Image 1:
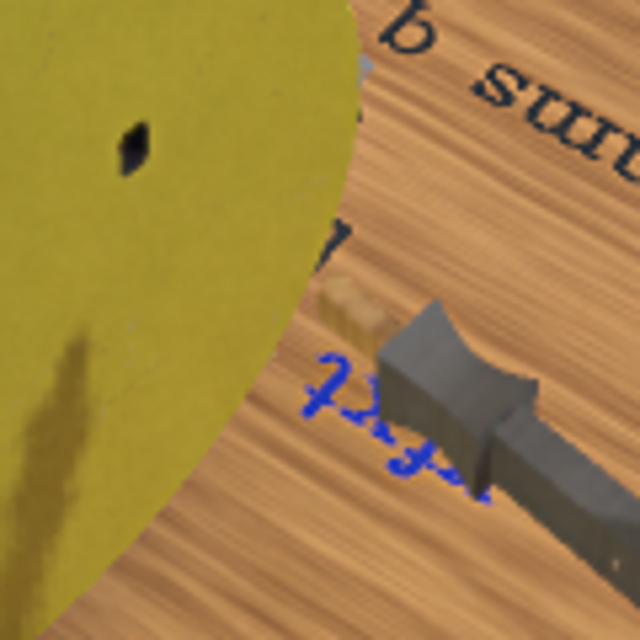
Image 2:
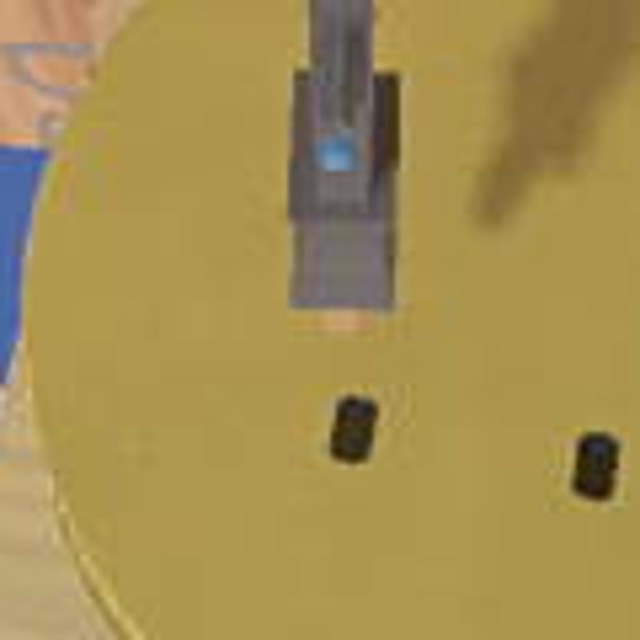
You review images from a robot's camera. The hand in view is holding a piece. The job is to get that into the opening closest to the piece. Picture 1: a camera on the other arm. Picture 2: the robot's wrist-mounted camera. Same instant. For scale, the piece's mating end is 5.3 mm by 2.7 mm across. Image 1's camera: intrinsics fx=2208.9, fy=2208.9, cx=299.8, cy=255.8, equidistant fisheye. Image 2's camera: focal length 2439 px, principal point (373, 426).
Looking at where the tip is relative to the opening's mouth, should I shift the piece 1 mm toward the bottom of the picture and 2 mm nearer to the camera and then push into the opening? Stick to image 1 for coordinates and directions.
No. That move goes the wrong way. Twist the piece 8° clockwise, as seen from its back end. Shift the piece 1 mm toward the bottom of the picture and 2 mm further from the camera. Then slide it straight in.

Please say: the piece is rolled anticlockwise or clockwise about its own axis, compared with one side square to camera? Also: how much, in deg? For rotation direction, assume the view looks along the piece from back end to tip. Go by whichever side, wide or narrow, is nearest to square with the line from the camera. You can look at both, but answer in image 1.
Unclear from this view: probably between 35° clockwise and 2° anticlockwise. A closer look or another angle would help.
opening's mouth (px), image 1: (133, 149)
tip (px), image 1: (328, 294)
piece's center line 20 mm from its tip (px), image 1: (518, 453)
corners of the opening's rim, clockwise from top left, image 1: (119, 137), (146, 118), (147, 161), (121, 180)
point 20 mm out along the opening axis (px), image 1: (303, 291)
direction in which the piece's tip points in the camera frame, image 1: [-0.71, -0.59, 0.39]
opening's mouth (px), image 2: (353, 429)
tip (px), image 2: (346, 302)
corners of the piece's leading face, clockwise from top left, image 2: (327, 269), (366, 270), (364, 336), (324, 335)
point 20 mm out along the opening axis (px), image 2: (352, 296)
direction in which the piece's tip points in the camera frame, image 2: [-0.01, 0.47, 0.88]
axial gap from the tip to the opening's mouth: 23 mm
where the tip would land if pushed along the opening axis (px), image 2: (348, 452)
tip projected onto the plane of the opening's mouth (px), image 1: (133, 133)

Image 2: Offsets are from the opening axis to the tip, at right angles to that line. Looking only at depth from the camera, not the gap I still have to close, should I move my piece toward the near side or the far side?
Toward the far side.

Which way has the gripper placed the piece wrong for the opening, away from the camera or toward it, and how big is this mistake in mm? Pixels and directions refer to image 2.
Toward the camera, 2 mm.
